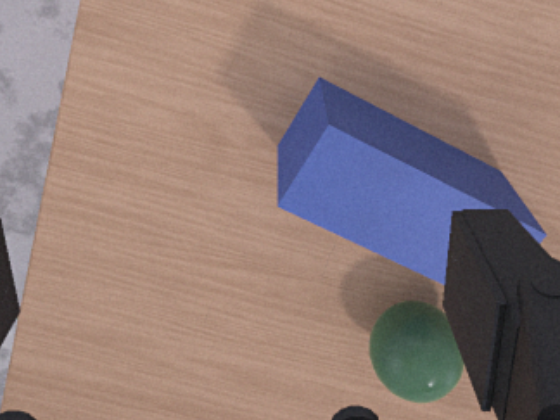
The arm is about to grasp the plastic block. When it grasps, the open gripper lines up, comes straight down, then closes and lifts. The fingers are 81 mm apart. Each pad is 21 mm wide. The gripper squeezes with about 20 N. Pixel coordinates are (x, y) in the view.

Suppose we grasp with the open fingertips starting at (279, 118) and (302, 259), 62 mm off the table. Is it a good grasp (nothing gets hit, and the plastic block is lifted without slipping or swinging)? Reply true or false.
false
